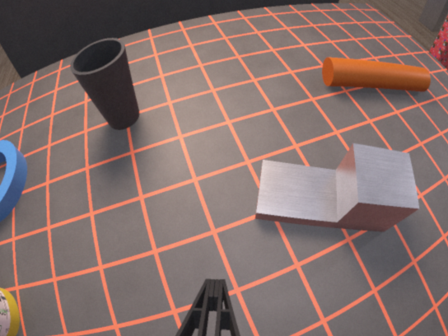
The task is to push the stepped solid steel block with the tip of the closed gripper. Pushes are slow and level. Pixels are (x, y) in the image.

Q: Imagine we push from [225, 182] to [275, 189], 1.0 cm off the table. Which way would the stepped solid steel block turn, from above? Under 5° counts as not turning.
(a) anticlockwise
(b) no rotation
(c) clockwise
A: b

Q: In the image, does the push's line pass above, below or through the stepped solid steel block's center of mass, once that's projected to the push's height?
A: Through it

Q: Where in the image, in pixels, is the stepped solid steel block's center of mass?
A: [353, 192]
